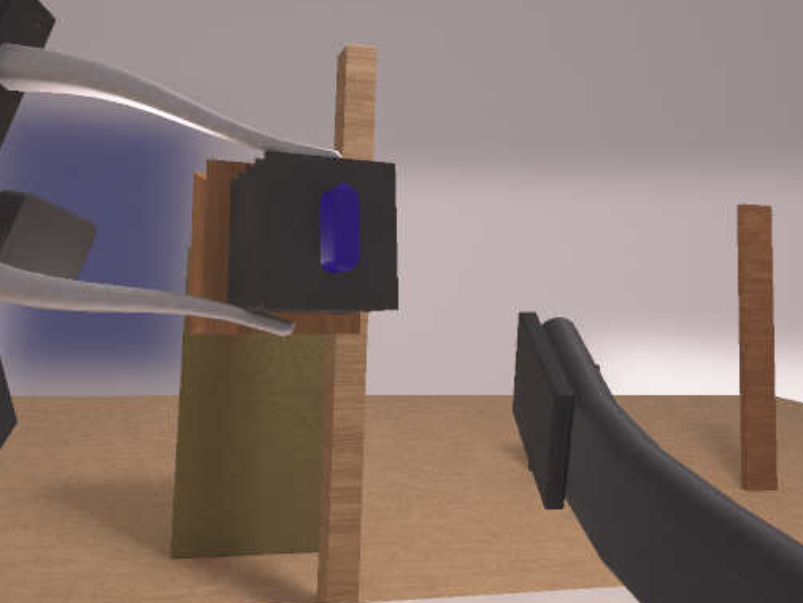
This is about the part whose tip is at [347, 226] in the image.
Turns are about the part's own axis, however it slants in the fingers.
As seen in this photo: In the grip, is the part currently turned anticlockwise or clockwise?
Anticlockwise
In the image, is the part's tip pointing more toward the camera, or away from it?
Toward
